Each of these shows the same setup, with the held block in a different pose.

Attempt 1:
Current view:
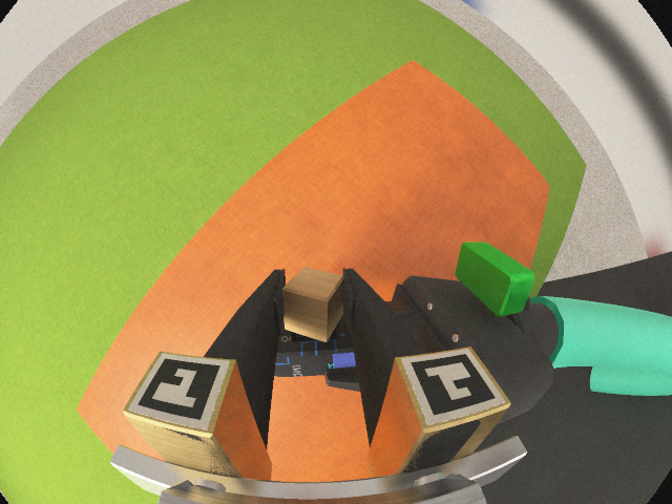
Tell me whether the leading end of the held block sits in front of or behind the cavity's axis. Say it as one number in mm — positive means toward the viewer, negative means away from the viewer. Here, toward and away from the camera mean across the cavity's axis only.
3

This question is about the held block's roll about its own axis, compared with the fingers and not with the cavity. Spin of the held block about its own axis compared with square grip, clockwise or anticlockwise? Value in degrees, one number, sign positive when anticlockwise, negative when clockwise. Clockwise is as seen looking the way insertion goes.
-25

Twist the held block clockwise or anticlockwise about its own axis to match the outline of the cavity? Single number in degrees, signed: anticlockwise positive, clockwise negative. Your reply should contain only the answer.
25

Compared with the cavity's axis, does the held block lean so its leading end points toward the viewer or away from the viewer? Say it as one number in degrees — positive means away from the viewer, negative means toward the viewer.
5

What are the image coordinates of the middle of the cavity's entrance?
x=314, y=325

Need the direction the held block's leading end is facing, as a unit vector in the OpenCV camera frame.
[-0.02, 0.89, 0.45]

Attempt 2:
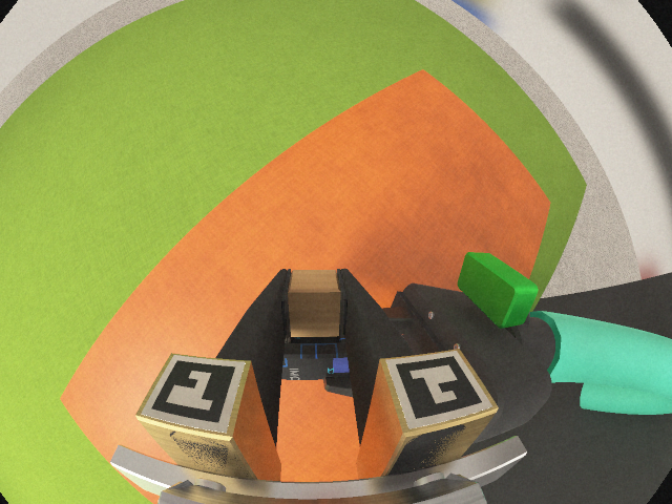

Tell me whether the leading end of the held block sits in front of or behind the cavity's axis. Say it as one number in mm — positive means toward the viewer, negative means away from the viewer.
0

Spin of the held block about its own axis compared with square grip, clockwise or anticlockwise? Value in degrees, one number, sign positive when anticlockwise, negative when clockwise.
0

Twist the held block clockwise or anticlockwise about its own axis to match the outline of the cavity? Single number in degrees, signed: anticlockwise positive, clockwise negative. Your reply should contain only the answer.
0

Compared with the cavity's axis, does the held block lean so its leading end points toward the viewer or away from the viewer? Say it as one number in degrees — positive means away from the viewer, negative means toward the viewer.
0

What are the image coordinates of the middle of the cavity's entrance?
x=314, y=327

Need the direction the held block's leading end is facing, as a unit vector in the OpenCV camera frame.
[-0.01, 0.93, 0.36]

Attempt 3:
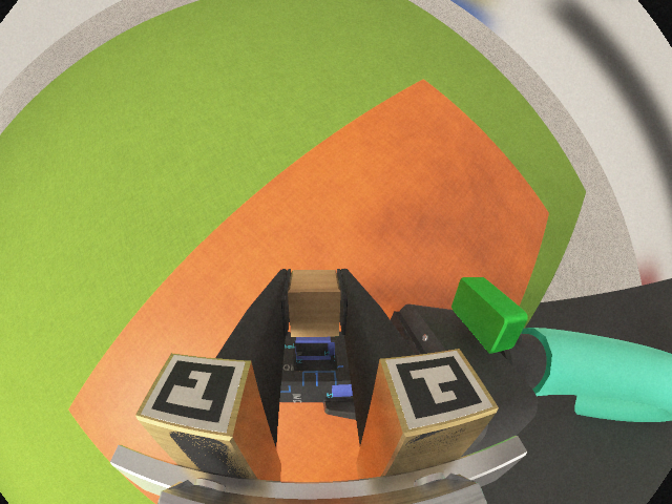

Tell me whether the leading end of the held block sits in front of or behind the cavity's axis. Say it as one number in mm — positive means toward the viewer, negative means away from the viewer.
0

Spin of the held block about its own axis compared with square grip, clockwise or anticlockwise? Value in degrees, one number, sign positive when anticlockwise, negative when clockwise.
0

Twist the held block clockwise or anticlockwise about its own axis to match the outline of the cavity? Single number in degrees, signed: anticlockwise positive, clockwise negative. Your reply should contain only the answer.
0

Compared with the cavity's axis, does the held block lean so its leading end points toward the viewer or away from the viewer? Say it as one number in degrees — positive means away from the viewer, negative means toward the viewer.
0

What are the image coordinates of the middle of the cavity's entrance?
x=315, y=354

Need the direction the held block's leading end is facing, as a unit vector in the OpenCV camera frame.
[-0.01, 0.94, 0.35]
